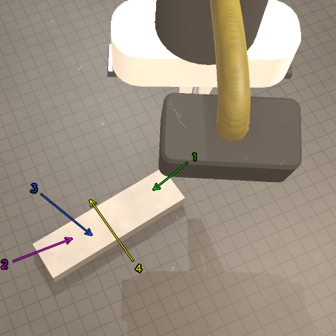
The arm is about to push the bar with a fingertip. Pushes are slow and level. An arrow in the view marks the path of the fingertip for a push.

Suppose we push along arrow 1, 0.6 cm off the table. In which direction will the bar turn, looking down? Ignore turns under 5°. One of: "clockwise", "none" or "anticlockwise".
none
